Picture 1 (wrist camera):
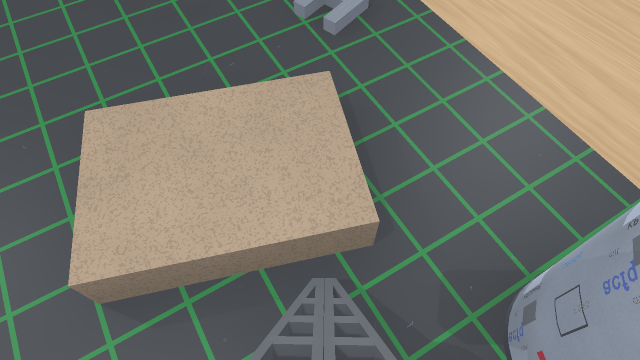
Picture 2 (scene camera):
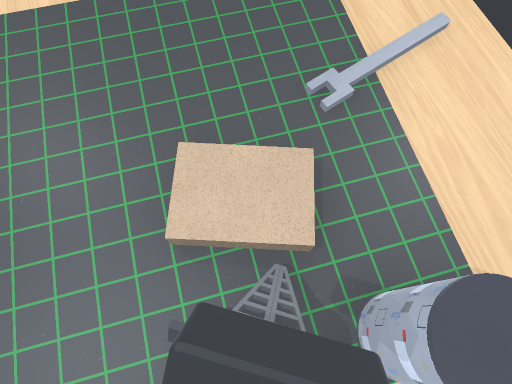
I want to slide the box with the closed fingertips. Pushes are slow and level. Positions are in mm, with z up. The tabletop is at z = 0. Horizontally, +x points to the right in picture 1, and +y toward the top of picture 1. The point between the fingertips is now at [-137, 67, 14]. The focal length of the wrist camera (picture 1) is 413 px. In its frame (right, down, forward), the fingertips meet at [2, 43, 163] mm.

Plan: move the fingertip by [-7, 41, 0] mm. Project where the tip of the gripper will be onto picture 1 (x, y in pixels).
[308, 196]

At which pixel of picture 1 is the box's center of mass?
[225, 176]

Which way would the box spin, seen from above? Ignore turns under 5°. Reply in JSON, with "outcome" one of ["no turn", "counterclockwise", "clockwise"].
{"outcome": "counterclockwise"}

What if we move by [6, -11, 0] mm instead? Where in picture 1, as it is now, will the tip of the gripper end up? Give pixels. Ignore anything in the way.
[340, 315]
